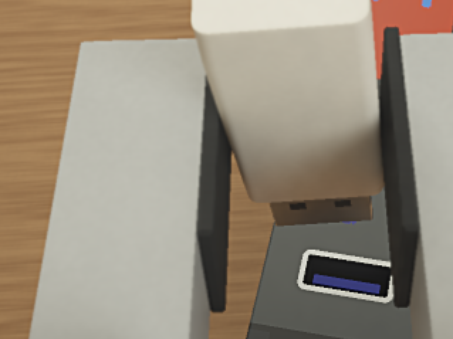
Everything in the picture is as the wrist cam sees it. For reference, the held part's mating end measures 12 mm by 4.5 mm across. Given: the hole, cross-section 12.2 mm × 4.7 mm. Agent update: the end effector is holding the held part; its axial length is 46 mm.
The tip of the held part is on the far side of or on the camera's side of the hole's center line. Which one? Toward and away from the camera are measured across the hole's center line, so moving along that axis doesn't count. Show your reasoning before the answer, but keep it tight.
Tip at [323, 207], hole at [347, 275]
Gap along the axis ≈ 23.6 mm
Pushed straight in, it lands at [328, 285]
Its miss has a component of 8.9 px towards the camera
Scale that way ≈ 6.58 px/mm
Offset = 8.9 / 6.58 = 1.4 mm
Final answer: camera's side
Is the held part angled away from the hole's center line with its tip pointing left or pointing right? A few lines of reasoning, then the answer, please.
Tip at [323, 207]
30 mm back along its center line: [298, 82]
If it were straight, that would be at [314, 65]
The difference has a component of 16.3 px left
At about 10.07 px/mm, that's 16.3 / 10.07 = 1.6 mm
Its tail end leans asin(1.6 / 30) = 3° that way, so its tip points right
Final answer: right
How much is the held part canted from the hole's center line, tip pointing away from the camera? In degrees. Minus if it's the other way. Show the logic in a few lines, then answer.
If it were straight, the held part would be seen about 28° from end-on
It's seen about 24° from end-on
Its tail end leans 28 - 24 = 4° towards the camera, so its tip points away from the camera
Final answer: 4
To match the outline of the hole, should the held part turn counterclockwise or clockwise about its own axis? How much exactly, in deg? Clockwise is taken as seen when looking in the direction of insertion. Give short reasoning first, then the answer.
Across its tip, its midline runs from [275, 210] to [372, 204]
Matched to the hole, that would run from [276, 200] to [371, 213]
So it's rolled about 12° counterclockwise
Final answer: clockwise, 12°
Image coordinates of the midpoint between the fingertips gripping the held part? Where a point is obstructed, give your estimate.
[304, 73]
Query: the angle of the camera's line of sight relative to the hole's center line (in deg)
24°
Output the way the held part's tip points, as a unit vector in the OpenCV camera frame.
[0.08, 0.54, 0.84]
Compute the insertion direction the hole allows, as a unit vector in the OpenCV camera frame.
[0.03, 0.60, 0.80]
